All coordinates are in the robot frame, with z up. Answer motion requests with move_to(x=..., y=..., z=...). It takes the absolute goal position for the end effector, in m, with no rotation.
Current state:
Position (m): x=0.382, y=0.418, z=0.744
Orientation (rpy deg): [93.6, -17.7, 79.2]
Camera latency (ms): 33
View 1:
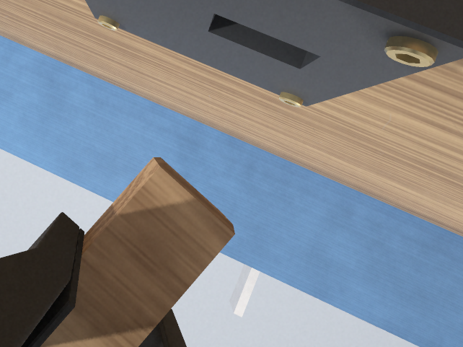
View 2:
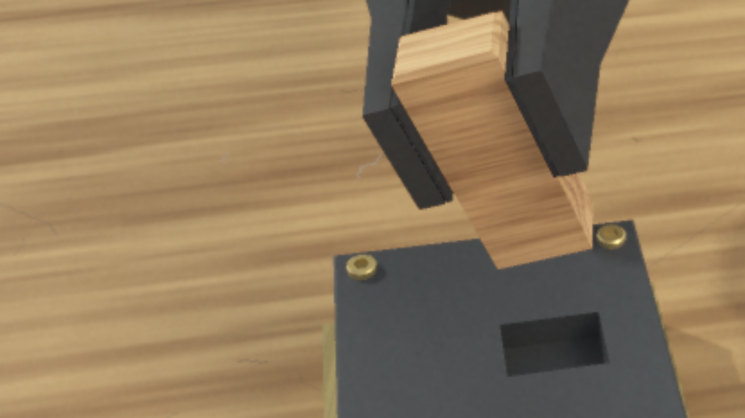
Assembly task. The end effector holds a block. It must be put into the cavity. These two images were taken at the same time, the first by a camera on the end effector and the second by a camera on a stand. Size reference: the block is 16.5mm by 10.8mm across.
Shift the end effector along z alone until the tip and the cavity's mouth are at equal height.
move_to(x=0.382, y=0.418, z=0.716)
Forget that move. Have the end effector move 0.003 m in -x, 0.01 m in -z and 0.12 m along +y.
move_to(x=0.379, y=0.538, z=0.734)
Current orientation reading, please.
[93.6, -17.7, 79.2]
